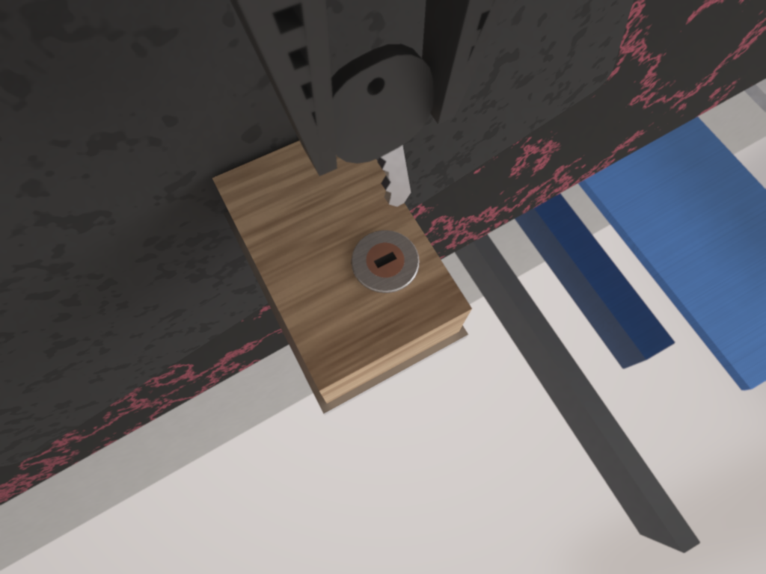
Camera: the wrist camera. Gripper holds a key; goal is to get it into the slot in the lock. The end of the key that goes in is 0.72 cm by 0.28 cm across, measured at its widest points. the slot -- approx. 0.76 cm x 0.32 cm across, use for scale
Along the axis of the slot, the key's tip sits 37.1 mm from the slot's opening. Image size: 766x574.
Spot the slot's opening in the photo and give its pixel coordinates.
(385, 259)
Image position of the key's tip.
(398, 201)
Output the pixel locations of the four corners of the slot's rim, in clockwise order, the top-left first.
(373, 261), (392, 251), (397, 258), (377, 268)
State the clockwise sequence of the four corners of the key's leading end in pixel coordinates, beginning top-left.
(392, 199), (399, 195), (404, 202), (397, 206)
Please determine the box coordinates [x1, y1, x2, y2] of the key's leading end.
[392, 195, 404, 206]
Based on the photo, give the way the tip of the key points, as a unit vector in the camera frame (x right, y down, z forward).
[0.15, 0.41, 0.90]
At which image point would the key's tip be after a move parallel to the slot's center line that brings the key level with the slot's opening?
(393, 256)
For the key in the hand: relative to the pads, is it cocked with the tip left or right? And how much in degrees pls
right, 7°
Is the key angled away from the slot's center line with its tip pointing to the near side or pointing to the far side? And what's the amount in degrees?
near side, 3°
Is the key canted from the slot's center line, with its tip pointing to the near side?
yes
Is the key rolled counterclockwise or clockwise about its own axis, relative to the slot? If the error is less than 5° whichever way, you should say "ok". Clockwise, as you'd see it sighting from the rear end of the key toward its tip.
ok
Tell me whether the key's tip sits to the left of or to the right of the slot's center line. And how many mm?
right, 2.6 mm
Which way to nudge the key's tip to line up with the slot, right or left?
left
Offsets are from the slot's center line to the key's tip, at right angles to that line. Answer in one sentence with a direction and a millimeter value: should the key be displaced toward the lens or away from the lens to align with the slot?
It should be displaced 1.5 mm toward the lens.
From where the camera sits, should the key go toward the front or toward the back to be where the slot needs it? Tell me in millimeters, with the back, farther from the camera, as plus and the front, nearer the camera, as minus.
-1.5 mm
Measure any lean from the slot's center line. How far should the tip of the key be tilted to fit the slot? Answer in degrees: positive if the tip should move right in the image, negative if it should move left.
-10°
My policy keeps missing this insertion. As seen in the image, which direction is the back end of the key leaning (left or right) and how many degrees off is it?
Left, 10 degrees
